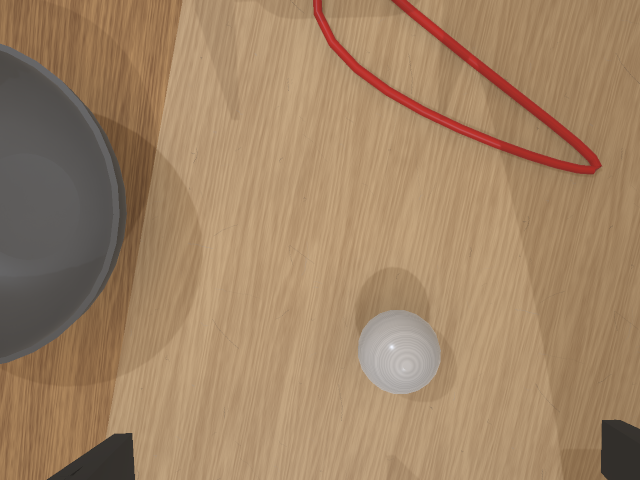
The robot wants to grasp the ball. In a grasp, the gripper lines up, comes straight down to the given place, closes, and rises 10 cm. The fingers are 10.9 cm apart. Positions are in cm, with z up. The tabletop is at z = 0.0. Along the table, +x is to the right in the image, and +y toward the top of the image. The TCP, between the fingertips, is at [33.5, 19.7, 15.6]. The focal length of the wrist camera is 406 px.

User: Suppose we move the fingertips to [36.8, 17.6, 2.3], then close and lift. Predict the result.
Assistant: It's held firmly, and lifts cleanly.
